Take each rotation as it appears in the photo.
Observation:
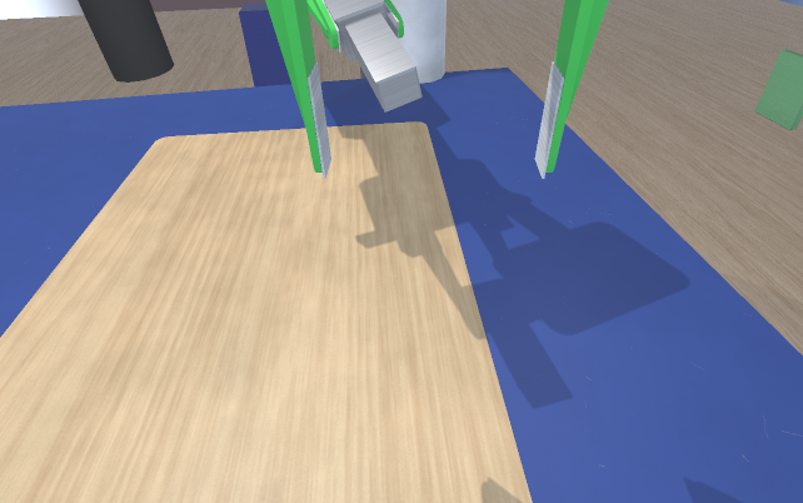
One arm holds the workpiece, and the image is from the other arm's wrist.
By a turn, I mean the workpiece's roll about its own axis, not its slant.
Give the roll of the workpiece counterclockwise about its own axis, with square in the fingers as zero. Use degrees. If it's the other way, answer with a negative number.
13
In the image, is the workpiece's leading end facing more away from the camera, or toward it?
toward
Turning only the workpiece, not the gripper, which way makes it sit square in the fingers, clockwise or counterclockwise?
clockwise
